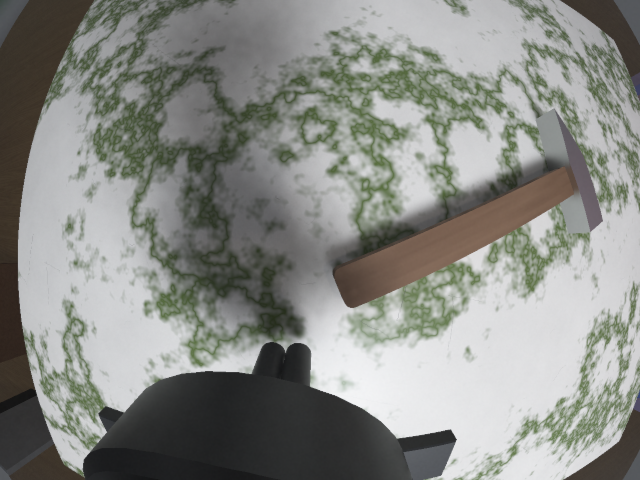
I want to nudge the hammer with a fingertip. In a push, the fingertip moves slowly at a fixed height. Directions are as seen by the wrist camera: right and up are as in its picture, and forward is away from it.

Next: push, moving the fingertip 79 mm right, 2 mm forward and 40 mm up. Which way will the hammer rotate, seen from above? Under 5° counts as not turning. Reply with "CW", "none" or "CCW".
none
